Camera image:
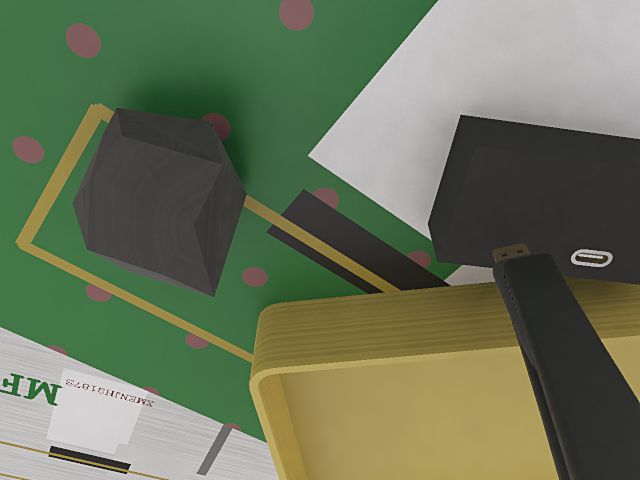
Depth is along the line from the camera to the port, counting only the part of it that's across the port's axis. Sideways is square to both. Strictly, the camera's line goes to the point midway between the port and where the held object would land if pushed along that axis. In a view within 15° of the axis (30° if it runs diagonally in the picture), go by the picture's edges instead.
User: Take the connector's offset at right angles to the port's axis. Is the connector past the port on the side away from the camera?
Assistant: No

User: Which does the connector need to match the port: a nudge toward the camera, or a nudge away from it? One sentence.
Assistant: It needs a nudge away from the camera.

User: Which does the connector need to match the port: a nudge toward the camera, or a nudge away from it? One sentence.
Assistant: It needs a nudge away from the camera.

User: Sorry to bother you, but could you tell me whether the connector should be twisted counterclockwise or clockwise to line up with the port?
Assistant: Clockwise

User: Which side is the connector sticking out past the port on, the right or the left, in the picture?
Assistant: left
